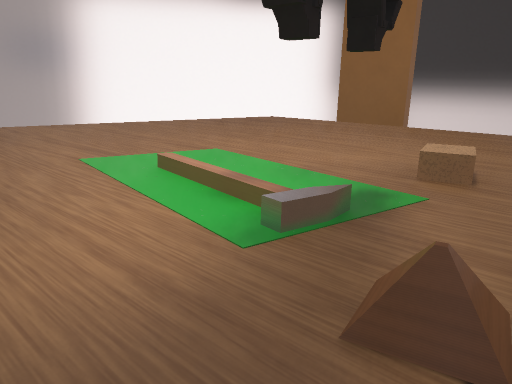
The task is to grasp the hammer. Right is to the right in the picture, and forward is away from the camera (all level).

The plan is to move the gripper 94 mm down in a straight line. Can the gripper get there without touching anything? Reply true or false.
true
